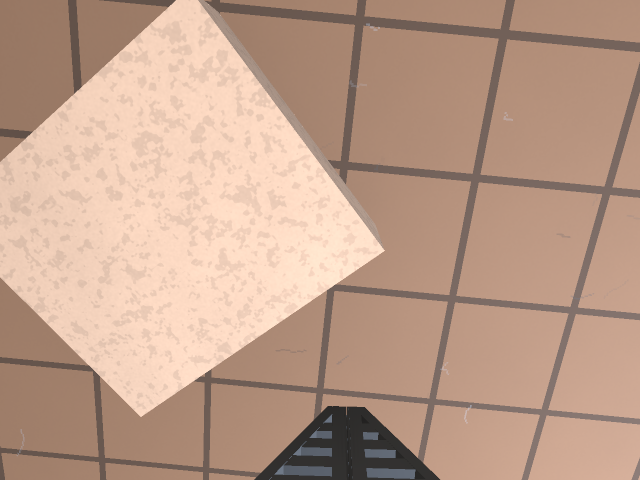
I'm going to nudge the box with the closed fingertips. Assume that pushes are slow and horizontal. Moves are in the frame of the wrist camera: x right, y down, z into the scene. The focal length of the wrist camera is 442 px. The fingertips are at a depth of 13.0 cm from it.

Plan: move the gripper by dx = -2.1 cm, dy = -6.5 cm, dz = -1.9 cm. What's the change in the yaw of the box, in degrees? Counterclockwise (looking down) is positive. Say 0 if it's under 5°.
29

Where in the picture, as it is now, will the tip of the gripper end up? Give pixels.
(266, 185)

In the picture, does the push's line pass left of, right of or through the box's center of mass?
Right of it

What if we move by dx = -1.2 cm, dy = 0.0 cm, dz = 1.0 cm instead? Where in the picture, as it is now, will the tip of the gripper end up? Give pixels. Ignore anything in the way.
(307, 402)

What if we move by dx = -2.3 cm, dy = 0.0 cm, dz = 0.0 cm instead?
(265, 416)

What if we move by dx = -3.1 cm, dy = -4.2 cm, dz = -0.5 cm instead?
(237, 273)
